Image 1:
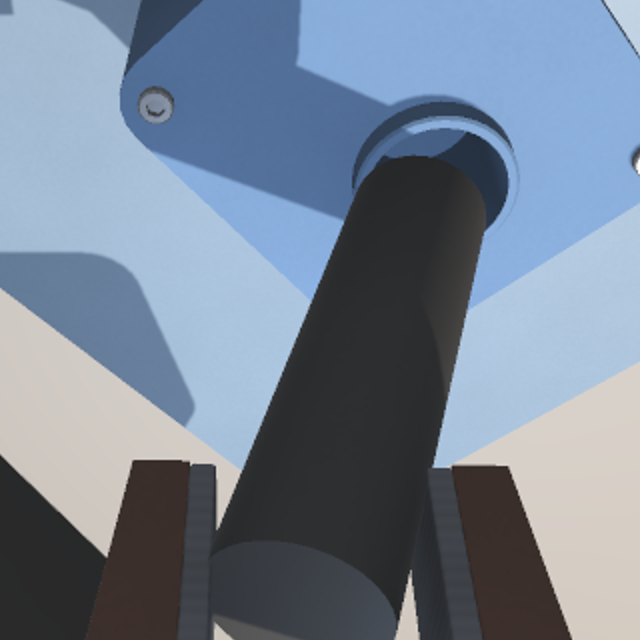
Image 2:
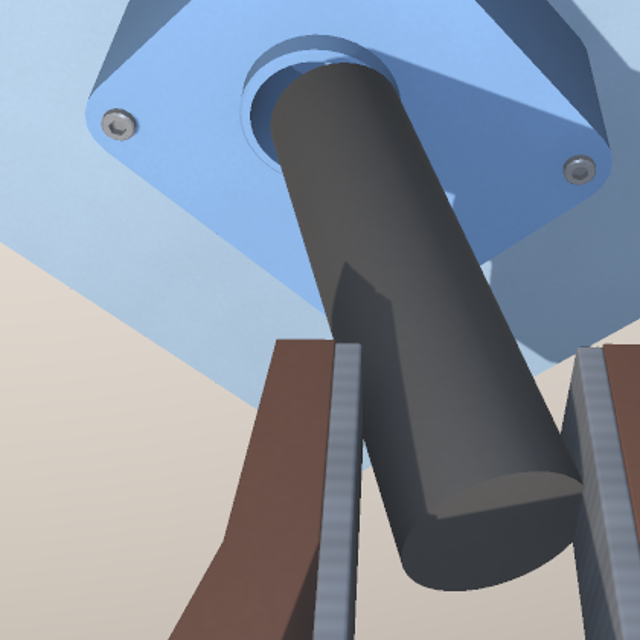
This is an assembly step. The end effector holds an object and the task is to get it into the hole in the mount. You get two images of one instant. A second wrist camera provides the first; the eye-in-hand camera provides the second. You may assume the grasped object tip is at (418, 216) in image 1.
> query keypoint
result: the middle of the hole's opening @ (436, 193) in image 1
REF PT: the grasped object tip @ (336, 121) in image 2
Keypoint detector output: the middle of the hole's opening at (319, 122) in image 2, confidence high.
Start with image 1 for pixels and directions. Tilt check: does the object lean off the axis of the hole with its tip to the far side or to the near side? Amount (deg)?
5° to the far side

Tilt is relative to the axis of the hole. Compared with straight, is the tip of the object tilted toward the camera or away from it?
The tip is tilted 5° away from the camera.

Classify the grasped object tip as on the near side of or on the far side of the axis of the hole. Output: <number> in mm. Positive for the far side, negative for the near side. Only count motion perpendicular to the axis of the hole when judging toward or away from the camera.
+1.1

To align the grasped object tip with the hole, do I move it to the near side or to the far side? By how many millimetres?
1.1 mm to the near side

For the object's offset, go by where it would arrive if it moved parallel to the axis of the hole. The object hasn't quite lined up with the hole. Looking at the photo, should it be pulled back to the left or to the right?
It should be pulled back to the right.

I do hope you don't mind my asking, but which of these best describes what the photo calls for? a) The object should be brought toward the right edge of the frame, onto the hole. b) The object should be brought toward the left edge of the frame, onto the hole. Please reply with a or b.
a
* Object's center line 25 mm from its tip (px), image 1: (382, 329)
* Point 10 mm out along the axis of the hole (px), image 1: (446, 235)
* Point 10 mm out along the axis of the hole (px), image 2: (314, 166)
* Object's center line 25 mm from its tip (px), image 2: (383, 242)
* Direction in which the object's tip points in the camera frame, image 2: [-0.27, -0.66, 0.70]
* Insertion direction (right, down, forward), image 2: [0.00, -0.68, 0.73]
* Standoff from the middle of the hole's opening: 2.5 mm
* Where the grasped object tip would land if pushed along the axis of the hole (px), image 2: (337, 110)
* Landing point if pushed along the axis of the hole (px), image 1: (416, 205)
